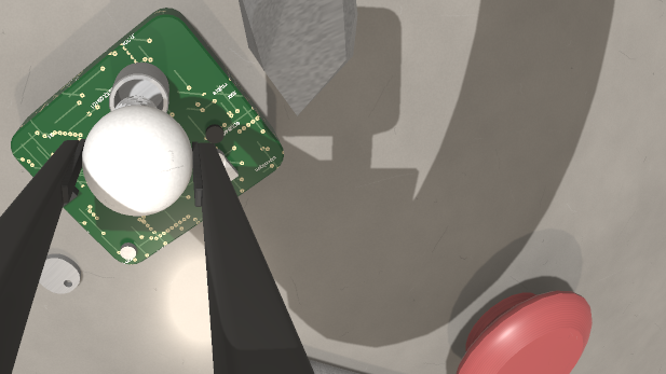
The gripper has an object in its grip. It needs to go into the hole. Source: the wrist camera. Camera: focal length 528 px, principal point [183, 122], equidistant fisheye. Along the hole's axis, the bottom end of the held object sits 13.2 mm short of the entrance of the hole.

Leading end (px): [136, 117]
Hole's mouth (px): [138, 103]
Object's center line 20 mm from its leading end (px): [136, 144]
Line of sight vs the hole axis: 19°
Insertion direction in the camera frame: [-0.01, -0.35, 0.94]
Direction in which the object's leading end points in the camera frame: [-0.10, -0.35, 0.93]
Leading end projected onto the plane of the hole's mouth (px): [139, 103]
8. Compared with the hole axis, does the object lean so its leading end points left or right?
Left
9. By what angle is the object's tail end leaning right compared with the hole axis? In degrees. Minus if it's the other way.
5
